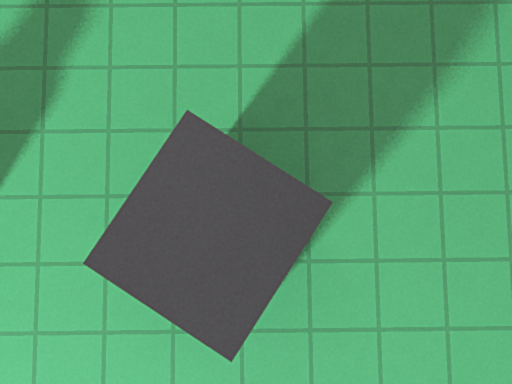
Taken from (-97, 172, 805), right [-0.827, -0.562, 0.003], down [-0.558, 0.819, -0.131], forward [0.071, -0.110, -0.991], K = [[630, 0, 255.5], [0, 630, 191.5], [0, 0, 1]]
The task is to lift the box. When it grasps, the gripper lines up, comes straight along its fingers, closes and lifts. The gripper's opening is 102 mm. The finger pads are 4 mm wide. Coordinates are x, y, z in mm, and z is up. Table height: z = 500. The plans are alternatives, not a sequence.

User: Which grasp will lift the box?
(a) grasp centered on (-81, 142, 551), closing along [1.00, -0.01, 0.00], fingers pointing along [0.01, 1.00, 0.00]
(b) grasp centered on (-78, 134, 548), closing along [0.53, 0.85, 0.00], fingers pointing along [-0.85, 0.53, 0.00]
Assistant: (a)
